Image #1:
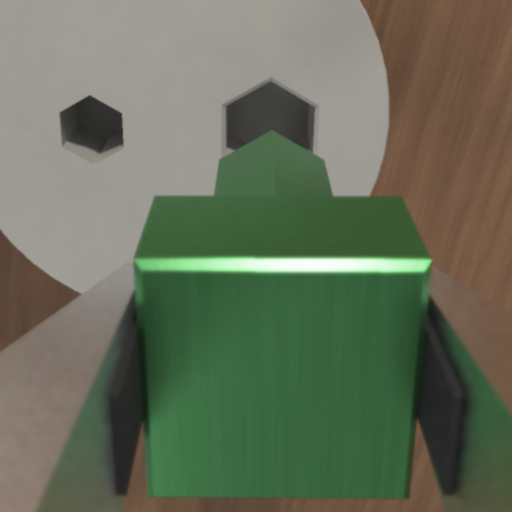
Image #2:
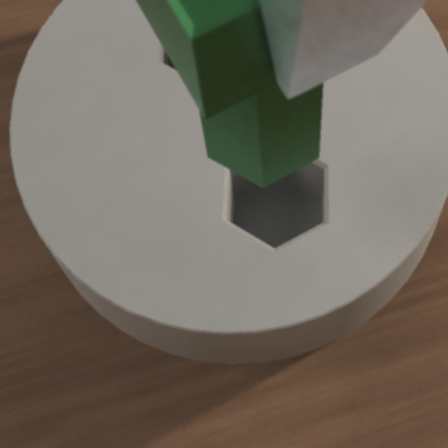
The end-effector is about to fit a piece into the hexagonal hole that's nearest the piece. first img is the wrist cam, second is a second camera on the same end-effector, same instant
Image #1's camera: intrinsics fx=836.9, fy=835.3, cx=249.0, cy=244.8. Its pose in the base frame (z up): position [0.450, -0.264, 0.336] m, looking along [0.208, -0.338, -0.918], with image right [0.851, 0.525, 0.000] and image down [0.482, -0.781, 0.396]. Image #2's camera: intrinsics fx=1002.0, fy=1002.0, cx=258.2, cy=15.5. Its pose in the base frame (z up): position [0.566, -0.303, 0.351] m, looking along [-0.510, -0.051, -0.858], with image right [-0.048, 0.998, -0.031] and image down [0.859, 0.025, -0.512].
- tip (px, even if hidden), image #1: (271, 186)
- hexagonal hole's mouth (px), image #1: (269, 132)
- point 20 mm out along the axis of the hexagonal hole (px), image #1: (271, 156)
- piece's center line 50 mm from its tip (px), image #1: (275, 291)
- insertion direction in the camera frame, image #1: [0.00, -0.40, 0.92]
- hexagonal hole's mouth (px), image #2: (275, 192)
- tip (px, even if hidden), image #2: (264, 130)
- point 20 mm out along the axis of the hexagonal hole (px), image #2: (274, 158)
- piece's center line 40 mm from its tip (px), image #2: (257, 27)
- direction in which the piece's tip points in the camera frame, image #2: [0.03, 0.52, 0.85]
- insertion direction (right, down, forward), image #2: [0.03, 0.51, 0.86]
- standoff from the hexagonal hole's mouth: 35.2 mm
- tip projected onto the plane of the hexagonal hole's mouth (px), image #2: (268, 194)
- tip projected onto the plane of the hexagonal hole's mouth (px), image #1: (267, 139)
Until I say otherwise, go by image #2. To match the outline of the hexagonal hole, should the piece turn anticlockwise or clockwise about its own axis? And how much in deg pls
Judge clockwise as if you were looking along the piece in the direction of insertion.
clockwise, 1°
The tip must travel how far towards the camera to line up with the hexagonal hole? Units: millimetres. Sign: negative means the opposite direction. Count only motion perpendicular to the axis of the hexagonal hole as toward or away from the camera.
-0.3
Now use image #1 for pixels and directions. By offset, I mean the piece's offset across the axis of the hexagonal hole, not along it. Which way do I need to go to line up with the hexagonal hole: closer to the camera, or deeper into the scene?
Closer to the camera.
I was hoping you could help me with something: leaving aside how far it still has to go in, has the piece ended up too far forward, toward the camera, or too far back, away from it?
back
